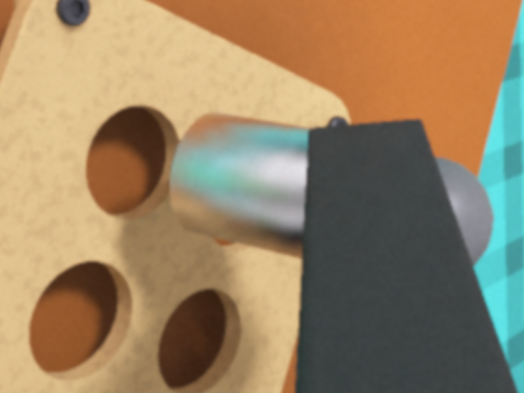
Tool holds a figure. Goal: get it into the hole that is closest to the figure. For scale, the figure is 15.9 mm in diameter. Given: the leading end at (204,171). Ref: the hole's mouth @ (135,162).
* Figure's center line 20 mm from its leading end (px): (338,199)
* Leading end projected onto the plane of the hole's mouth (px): (144,156)
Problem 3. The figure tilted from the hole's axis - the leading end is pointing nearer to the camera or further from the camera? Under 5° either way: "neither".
Nearer
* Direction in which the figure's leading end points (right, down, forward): [-0.86, -0.11, 0.49]
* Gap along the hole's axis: 0.0133 m
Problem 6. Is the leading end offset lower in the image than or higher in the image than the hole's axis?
Higher
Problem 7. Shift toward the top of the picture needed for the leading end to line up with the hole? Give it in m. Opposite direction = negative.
-0.0010
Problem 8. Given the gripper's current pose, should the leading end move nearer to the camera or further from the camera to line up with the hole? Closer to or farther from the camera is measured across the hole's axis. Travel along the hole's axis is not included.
Nearer
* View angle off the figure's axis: 56°
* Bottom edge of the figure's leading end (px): (191,227)
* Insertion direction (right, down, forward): [-0.71, -0.06, 0.70]
